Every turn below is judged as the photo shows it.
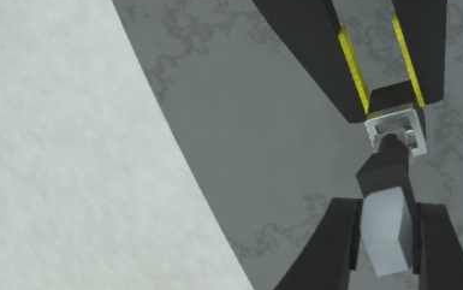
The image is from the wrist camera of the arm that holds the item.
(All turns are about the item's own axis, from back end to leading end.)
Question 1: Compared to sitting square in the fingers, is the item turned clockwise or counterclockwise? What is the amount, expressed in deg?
Counterclockwise, 20°
